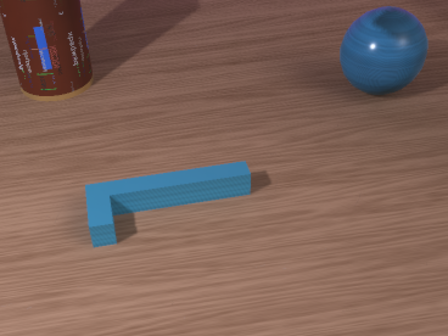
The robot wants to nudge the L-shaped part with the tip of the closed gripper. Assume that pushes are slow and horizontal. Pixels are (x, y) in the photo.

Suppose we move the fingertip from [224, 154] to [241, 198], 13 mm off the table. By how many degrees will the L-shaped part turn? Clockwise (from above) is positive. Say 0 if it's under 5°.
33
